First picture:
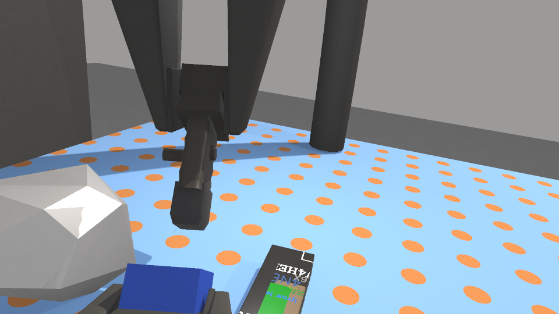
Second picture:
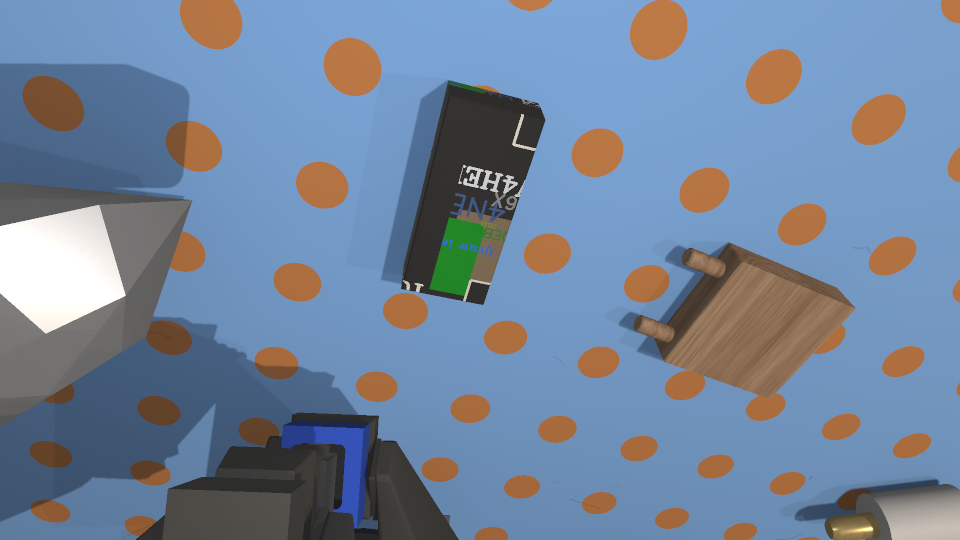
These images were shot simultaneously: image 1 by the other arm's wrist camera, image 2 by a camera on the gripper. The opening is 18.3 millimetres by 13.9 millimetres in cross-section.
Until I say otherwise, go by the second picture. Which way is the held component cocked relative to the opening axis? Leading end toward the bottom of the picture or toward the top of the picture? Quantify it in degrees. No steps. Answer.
0.0°
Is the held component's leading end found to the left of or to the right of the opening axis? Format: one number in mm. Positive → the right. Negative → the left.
2.3
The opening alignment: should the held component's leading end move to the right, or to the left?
Left
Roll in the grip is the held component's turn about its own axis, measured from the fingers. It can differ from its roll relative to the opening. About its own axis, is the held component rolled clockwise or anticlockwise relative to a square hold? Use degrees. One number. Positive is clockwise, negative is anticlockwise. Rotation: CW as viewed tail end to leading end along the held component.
-2.5
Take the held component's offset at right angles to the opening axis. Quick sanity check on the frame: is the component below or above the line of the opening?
Above
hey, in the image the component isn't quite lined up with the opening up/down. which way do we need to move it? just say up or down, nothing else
down
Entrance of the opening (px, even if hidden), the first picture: (175, 268)
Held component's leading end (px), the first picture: (188, 227)
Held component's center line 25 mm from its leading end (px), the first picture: (198, 164)
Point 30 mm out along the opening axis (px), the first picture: (188, 187)
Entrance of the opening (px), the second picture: (319, 476)
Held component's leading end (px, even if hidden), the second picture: (315, 481)
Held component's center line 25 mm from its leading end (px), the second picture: (289, 503)
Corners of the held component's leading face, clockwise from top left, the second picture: (300, 455), (334, 457), (331, 506), (296, 505)
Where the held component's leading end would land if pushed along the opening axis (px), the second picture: (327, 470)
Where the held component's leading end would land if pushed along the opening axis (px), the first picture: (182, 269)
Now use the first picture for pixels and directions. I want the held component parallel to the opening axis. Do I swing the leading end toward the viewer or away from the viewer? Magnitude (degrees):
Away, 0.1°
